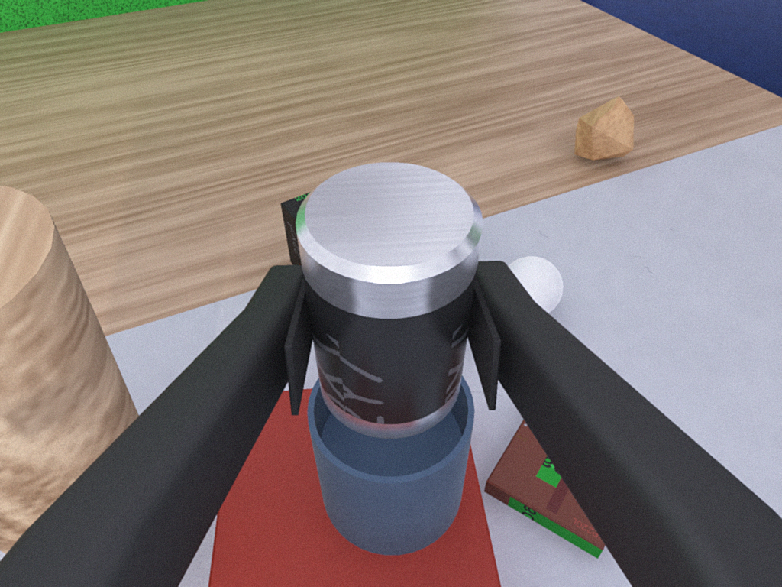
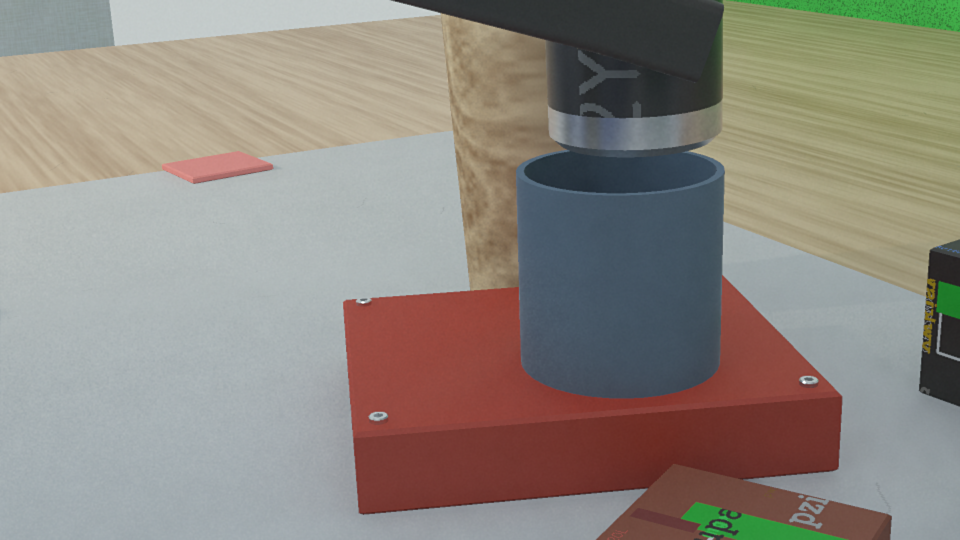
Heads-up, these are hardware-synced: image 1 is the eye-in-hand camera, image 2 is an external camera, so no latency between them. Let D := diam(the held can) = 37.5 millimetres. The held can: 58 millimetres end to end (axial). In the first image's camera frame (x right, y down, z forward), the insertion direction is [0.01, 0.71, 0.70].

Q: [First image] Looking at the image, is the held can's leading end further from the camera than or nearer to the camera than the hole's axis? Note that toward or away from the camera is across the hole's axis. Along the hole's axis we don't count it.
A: further
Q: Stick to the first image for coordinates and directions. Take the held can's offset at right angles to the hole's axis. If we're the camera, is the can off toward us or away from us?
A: away from us
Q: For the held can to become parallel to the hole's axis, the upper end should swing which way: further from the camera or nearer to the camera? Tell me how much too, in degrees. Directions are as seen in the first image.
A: 1.3° further
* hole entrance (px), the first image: (390, 405)
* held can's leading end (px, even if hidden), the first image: (390, 380)
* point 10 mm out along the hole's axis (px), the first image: (390, 383)
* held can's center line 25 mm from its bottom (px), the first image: (389, 319)
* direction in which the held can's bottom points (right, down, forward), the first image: [0.00, 0.70, 0.72]
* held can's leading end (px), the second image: (635, 138)
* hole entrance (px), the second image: (619, 168)
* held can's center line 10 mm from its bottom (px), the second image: (634, 93)
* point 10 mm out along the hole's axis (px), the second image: (619, 123)
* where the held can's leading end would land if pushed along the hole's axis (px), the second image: (635, 168)
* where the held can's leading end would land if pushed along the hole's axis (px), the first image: (390, 394)
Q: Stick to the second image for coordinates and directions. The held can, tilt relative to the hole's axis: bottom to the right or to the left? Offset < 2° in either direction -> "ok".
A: ok
